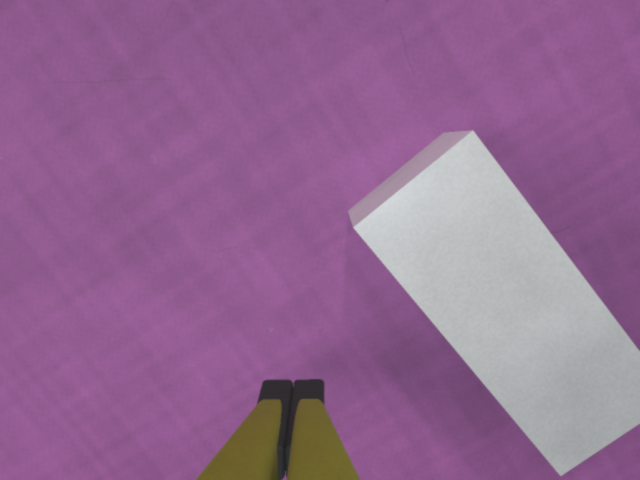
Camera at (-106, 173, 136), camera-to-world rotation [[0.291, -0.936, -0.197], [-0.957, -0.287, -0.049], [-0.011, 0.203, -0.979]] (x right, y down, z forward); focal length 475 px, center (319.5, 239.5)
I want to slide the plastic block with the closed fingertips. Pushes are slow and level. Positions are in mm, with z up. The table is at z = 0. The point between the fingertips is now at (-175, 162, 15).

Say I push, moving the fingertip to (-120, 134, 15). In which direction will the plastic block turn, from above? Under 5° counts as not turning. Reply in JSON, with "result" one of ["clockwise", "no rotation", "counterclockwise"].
{"result": "clockwise"}
